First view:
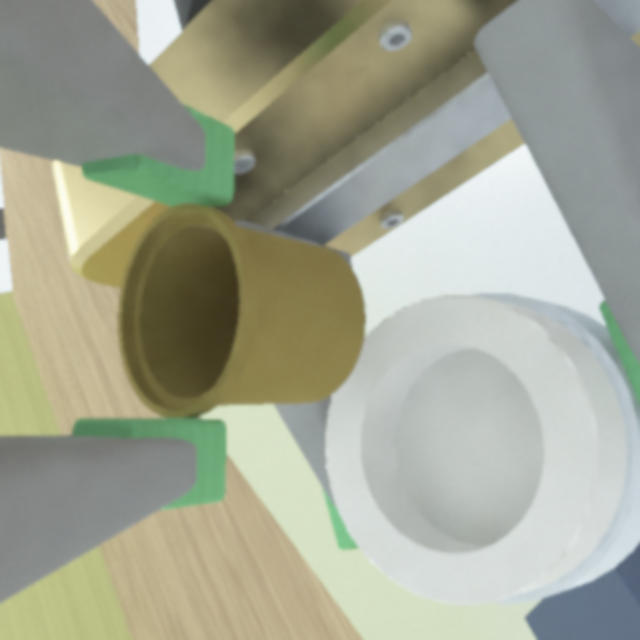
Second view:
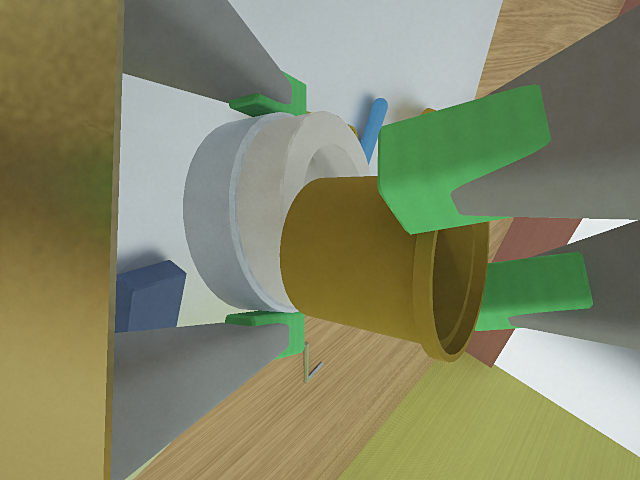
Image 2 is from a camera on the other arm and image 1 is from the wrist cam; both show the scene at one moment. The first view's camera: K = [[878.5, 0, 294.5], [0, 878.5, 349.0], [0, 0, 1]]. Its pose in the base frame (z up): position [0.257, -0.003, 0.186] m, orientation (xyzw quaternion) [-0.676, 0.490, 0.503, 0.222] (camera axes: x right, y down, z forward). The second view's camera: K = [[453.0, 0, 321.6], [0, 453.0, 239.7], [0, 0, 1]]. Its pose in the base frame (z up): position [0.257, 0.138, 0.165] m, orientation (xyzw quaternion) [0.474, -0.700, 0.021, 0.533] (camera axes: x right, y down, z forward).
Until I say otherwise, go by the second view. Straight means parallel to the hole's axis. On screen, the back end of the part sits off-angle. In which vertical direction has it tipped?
Down
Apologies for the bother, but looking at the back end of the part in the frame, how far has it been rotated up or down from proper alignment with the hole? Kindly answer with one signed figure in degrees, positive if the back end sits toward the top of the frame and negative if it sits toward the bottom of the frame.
-5.8°
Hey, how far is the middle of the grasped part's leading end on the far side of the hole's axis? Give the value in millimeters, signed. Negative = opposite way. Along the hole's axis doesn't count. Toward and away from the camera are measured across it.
-23
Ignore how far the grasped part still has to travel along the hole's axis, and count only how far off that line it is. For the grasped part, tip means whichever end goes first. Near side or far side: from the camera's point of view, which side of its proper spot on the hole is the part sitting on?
Near side
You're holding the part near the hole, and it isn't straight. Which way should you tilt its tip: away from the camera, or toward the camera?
toward
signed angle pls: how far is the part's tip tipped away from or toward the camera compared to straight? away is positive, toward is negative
+3.1°
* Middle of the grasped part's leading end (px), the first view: (307, 324)
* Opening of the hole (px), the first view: (445, 447)
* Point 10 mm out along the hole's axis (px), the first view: (406, 449)
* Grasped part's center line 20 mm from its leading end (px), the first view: (196, 312)
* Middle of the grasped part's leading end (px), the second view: (323, 247)
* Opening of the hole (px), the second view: (337, 210)
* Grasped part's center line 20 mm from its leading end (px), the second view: (441, 259)
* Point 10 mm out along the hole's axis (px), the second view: (380, 207)
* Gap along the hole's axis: 9 mm
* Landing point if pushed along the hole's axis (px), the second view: (276, 248)
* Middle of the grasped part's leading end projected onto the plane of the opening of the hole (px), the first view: (346, 329)
